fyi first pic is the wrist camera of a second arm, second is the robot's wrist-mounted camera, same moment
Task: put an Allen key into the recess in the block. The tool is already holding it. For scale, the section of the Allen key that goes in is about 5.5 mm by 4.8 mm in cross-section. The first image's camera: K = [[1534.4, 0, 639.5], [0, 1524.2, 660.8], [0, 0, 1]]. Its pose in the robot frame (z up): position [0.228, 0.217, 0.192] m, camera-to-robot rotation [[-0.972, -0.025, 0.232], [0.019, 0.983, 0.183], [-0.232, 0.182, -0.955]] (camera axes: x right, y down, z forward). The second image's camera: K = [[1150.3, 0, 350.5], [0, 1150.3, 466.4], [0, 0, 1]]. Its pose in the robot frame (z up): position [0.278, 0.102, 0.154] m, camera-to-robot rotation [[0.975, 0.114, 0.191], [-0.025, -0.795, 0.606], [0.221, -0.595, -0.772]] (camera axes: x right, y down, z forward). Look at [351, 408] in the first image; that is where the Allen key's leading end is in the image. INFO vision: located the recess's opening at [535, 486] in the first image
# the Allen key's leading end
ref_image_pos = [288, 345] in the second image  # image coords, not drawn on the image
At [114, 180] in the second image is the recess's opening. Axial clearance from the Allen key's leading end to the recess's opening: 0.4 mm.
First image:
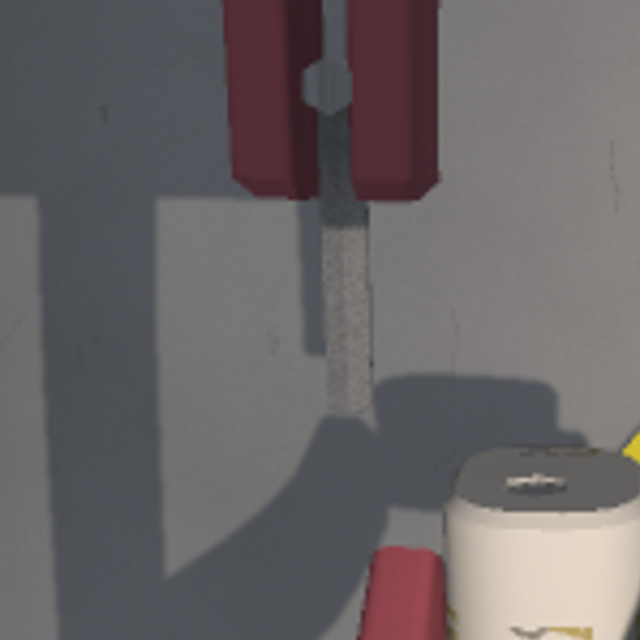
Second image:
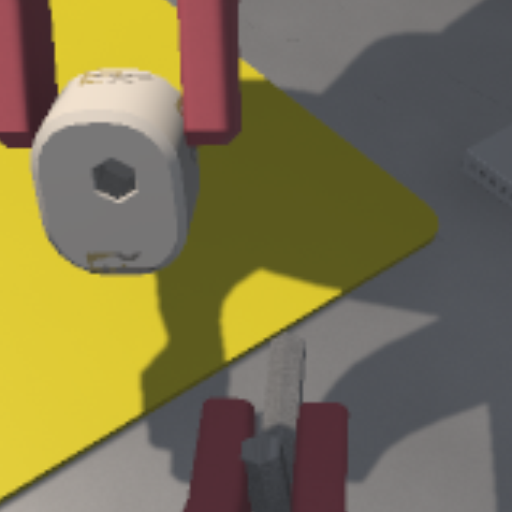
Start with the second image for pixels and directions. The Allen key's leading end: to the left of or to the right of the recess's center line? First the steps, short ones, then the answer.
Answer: Tip at [288, 345], recess at [114, 180]
Gap along the axis ≈ 0.4 mm
Pushed straight in, it lands at [288, 343]
Its miss has a component of 205.4 px to the right
Scale that way ≈ 7.19 px/mm
Offset = 205.4 / 7.19 = 28.6 mm
So: Right
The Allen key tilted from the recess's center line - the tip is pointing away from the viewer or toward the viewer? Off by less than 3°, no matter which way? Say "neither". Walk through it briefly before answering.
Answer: Tip at [288, 345]
30 mm back along its center line: [275, 494]
If it were straight, that would be at [275, 474]
The difference has a component of 20.6 px away from the viewer
At about 5.99 px/mm, that's 20.6 / 5.99 = 3.4 mm
Its rear end leans asin(3.4 / 30) = 7° that way, so its tip points toward the viewer
So: Toward
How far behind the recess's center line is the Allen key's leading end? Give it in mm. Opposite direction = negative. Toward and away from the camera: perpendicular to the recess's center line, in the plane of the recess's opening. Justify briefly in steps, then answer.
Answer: The second image: tip at [288, 345], recess at [114, 180]
The first image: tip at [351, 408], recess at [535, 486]
Let g be the gap along the axis, d the offset away from the second image's camera, and s the offset to the right in the second image
s ≈ 28.6 mm
In the second image it looks 11.7 mm out along the axis: 0.47 g + 0.87 d - 0.17 s = 11.7
In the first image it looks 8.6 mm out along the axis: 0.95 g + 0.28 d + 0.1 s = 8.6
Solving: g = 0.5 mm, d = 18.8 mm
So: 18.8
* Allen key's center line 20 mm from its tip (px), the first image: [345, 222]
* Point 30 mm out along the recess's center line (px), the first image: [532, 160]
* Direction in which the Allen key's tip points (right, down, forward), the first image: [-0.02, 0.95, 0.30]
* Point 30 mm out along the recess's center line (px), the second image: [68, 296]
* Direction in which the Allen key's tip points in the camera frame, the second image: [0.02, -0.72, 0.70]
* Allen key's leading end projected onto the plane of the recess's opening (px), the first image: [351, 412]
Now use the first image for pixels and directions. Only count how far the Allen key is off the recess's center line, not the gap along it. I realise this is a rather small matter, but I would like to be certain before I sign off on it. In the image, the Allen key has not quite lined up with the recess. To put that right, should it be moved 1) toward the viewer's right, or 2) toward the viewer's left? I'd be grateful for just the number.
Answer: 1
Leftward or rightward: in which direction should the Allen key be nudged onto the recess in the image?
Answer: Rightward
